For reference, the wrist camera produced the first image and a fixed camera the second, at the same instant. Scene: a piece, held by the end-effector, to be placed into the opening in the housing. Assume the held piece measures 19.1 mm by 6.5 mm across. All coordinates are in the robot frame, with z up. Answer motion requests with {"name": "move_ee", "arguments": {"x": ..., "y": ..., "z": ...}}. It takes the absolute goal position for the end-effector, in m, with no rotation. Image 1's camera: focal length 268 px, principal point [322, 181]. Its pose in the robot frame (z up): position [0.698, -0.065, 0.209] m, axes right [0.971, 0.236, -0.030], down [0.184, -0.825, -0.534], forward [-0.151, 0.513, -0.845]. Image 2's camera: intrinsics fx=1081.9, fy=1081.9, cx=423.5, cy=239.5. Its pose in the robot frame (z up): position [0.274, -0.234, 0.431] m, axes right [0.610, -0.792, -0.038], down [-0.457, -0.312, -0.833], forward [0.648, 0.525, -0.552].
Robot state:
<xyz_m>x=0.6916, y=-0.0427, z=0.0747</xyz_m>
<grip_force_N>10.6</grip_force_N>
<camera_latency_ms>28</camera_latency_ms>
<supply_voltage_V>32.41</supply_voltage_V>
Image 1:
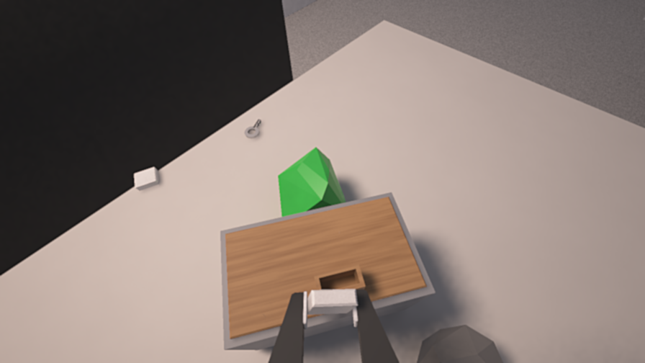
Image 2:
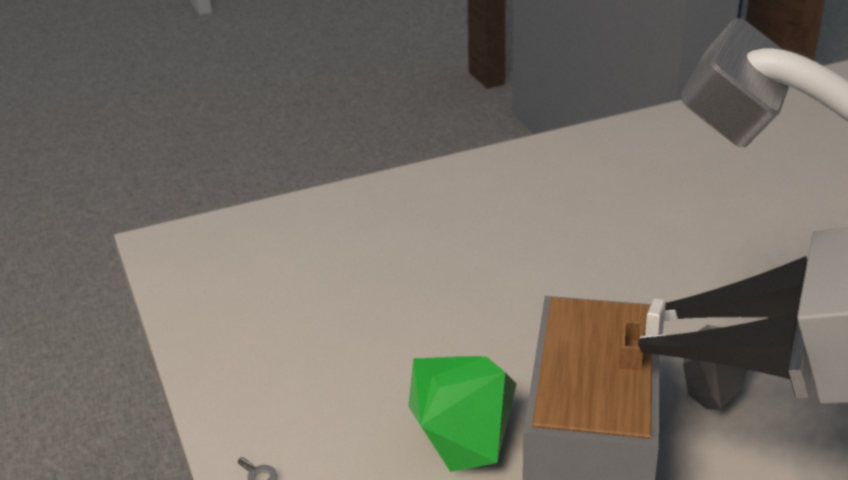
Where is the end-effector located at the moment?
x=0.6916, y=-0.0427, z=0.0747

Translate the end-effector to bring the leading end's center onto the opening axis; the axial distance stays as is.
{"name": "move_ee", "arguments": {"x": 0.6950, "y": -0.0287, "z": 0.0747}}

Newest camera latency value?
28 ms

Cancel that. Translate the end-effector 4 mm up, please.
{"name": "move_ee", "arguments": {"x": 0.6916, "y": -0.0427, "z": 0.0787}}
